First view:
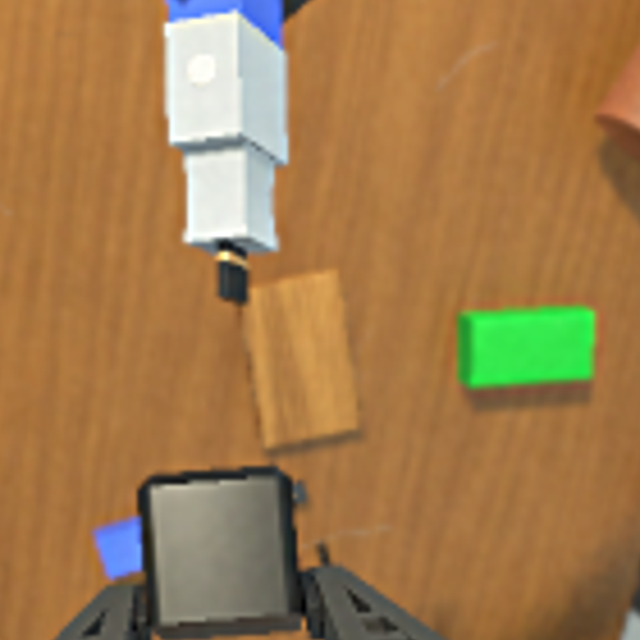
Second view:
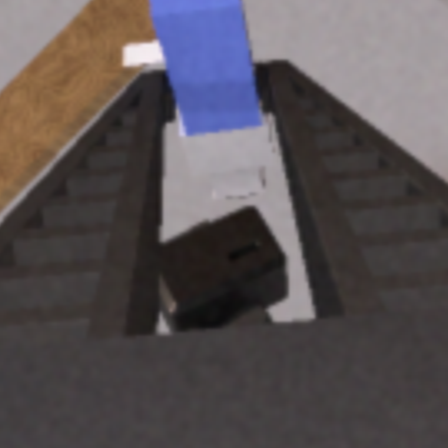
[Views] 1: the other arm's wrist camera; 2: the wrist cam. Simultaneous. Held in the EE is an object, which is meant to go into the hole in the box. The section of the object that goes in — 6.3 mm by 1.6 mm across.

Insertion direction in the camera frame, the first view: [0.08, 1.00, -0.02]
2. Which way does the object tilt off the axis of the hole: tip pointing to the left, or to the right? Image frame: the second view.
Right
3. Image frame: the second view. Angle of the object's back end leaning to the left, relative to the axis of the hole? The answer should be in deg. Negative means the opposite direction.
+4
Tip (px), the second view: [241, 193]
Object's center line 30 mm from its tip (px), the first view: [226, 36]
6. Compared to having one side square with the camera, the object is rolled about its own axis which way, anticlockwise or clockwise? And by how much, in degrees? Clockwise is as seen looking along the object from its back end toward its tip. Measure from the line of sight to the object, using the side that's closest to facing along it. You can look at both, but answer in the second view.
Unclear from this view: somewhere between 25° clockwise and 4° anticlockwise. A closer look or another angle would help.
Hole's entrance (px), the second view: [243, 250]
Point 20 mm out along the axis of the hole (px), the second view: [238, 196]
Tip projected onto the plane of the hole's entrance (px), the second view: [246, 255]
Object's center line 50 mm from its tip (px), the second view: [205, 34]
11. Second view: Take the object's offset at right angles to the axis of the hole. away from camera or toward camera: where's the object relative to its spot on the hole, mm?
toward camera, 1.1 mm
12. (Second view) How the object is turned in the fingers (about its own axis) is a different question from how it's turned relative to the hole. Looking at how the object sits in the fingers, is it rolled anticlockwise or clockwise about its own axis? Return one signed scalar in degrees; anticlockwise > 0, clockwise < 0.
0
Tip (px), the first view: [233, 301]
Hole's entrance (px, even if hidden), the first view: [238, 494]
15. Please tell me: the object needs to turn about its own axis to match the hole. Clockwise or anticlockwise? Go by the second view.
Anticlockwise
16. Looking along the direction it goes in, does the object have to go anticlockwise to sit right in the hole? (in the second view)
Yes
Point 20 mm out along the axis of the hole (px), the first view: [224, 323]
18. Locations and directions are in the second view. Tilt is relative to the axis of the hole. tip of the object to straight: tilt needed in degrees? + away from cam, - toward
-5°
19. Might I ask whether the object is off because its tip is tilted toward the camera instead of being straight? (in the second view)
No
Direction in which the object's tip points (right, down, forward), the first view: [0.02, 1.00, 0.07]
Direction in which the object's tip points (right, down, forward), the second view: [0.08, 0.49, 0.87]
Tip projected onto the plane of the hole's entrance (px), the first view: [249, 493]
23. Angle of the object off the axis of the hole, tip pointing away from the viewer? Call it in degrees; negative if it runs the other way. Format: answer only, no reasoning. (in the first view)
+6
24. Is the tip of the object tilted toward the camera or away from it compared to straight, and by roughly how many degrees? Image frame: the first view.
Away from the camera, 6°
